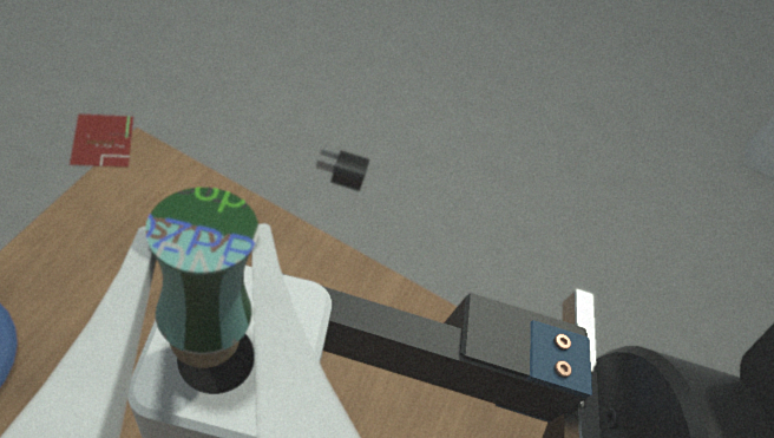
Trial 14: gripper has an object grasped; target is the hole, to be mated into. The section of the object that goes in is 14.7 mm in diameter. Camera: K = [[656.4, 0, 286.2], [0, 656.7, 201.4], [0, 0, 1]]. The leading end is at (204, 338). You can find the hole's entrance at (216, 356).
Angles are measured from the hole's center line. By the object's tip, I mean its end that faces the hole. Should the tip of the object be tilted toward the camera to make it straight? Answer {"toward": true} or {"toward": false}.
{"toward": false}
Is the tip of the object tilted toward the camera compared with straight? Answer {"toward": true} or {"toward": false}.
{"toward": true}
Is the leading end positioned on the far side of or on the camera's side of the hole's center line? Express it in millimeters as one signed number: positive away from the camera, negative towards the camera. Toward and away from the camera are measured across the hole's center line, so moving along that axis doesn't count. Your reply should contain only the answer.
0.4
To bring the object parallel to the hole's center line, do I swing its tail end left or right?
Left
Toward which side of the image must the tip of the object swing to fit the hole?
Right
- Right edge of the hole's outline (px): (253, 351)
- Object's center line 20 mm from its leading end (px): (203, 281)
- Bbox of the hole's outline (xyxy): [178, 323, 253, 393]
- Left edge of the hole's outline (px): (178, 361)
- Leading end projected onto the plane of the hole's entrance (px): (206, 356)
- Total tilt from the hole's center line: 6°
